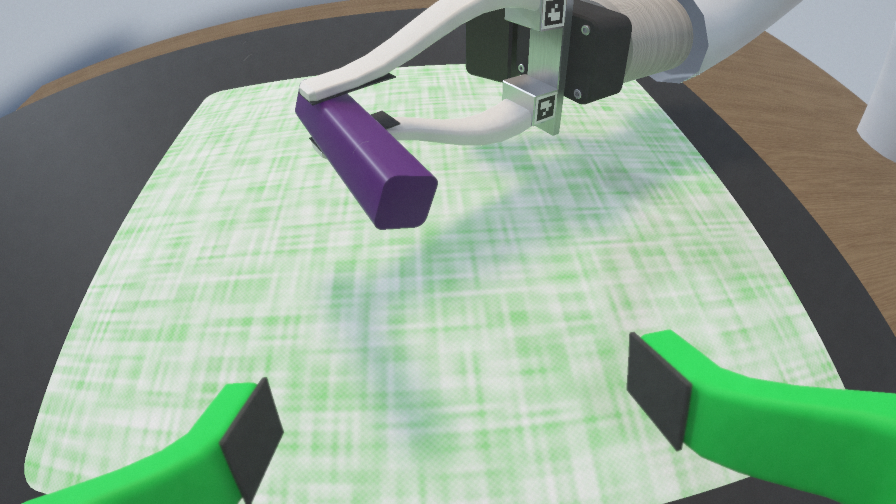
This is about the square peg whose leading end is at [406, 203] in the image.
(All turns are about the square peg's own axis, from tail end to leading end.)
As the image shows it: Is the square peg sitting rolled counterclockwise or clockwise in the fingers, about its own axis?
clockwise
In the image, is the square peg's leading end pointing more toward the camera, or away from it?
toward
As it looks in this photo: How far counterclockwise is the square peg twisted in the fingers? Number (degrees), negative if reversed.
-22
